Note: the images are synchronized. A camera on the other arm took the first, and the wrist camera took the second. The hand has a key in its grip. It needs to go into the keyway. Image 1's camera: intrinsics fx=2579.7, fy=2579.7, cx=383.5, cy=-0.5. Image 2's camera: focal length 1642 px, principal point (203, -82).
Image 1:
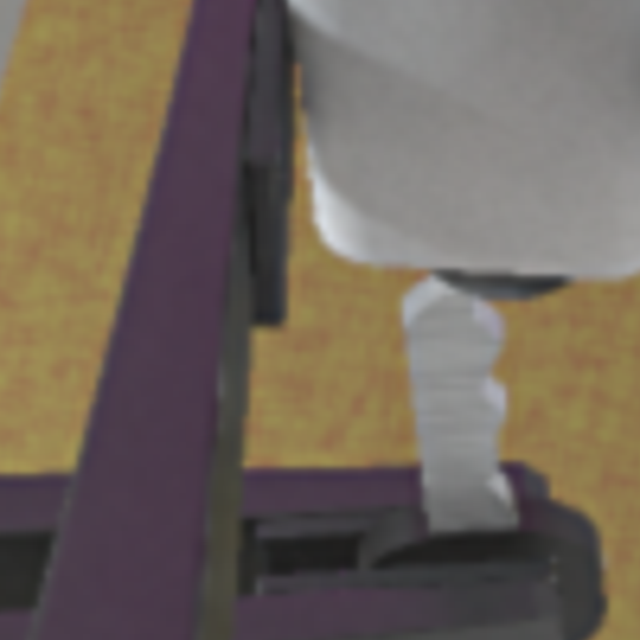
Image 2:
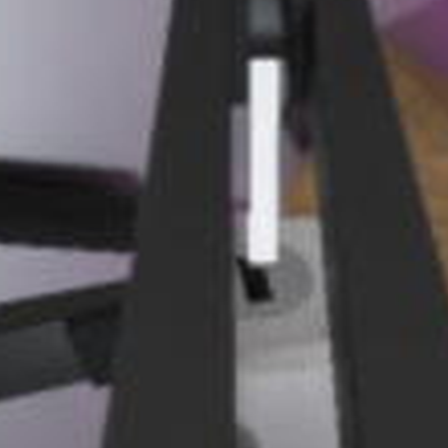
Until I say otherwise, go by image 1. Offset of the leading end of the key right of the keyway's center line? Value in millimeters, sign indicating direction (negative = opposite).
-4
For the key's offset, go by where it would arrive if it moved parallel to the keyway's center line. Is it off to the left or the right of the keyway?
left
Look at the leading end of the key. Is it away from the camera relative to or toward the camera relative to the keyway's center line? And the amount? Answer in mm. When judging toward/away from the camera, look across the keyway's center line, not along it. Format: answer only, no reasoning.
Away, 1 mm
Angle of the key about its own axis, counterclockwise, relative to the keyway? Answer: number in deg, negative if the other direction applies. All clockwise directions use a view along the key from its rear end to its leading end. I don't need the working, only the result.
-9.4
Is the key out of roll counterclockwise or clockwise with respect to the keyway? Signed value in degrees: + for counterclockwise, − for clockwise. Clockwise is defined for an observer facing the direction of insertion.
-9.4
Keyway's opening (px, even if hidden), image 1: (509, 224)
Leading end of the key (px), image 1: (452, 281)
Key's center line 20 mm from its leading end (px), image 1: (468, 447)
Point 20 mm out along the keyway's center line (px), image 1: (519, 397)
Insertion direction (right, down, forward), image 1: [-0.07, -0.70, -0.71]
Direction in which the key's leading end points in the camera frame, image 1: [-0.08, -0.70, -0.70]
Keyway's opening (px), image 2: (254, 278)
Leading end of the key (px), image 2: (261, 259)
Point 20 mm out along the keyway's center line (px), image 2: (256, 136)
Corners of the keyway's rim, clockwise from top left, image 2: (234, 256), (260, 253), (274, 301), (247, 304)
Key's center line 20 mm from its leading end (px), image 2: (262, 108)
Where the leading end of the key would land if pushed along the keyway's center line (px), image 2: (260, 305)
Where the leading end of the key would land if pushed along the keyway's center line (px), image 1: (446, 221)
